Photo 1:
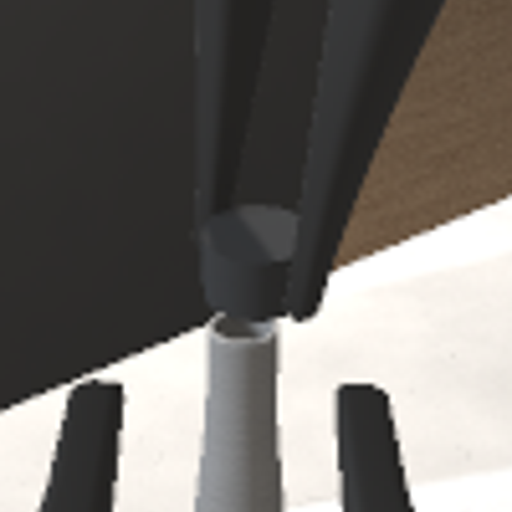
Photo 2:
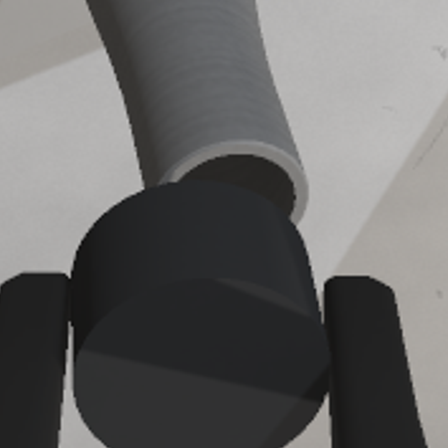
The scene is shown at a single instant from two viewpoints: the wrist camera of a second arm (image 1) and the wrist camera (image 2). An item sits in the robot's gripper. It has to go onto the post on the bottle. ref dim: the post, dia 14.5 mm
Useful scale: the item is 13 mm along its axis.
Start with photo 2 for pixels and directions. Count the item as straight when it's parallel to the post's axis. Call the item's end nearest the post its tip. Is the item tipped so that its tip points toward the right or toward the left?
Its tip points toward the right.

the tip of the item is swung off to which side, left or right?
right

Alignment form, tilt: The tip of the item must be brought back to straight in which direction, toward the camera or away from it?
The tip must be brought back 7° toward the camera.

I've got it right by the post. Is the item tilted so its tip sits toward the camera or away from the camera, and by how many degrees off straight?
Tip away from the camera, 7°

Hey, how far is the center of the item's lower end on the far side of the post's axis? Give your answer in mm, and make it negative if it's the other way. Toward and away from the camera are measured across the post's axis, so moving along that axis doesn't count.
-2.8

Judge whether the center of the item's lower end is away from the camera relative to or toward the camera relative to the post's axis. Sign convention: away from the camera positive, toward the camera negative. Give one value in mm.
-2.8
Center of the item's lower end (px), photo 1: (256, 291)
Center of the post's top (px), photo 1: (243, 326)
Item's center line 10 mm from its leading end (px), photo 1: (256, 247)
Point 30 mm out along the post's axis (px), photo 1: (245, 184)
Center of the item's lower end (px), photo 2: (190, 277)
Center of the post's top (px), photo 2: (230, 205)
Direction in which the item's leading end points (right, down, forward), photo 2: [-0.11, -0.59, 0.80]
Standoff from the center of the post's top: 10.4 mm
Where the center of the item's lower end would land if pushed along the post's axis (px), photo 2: (171, 197)
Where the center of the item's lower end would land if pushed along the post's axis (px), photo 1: (254, 339)
